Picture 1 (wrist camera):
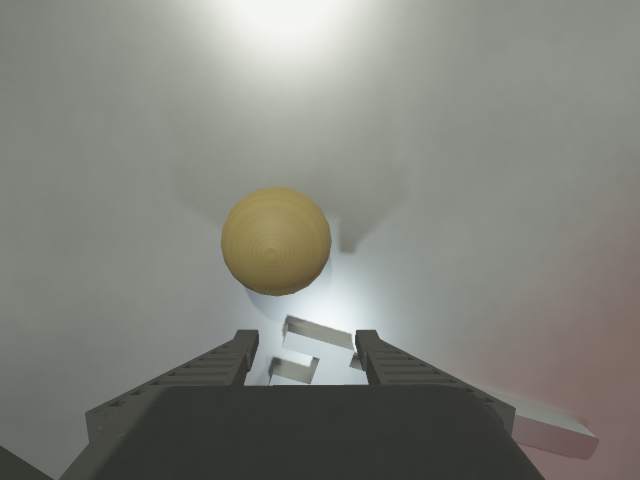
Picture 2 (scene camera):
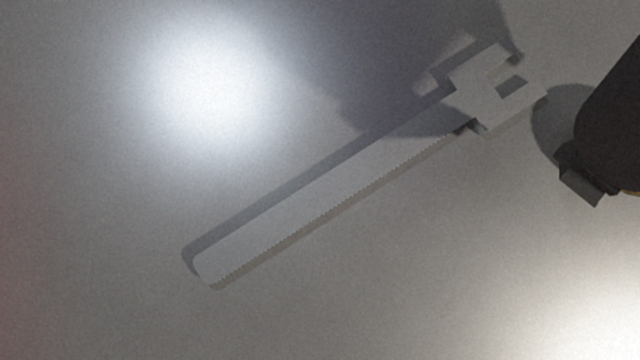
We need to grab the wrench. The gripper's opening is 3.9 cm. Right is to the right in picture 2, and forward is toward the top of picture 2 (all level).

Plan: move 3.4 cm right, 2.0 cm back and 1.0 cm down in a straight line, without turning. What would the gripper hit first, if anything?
The ball
